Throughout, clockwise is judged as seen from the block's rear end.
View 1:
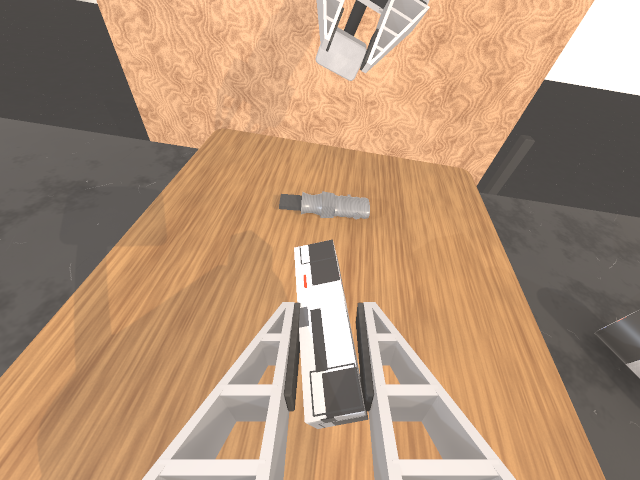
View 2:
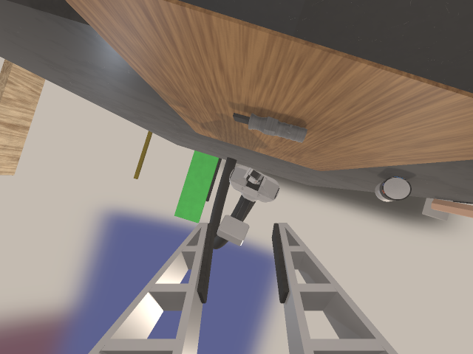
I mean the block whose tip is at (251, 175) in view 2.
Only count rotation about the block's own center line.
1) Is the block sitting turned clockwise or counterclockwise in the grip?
counterclockwise
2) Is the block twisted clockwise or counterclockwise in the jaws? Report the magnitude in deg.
counterclockwise, 10°
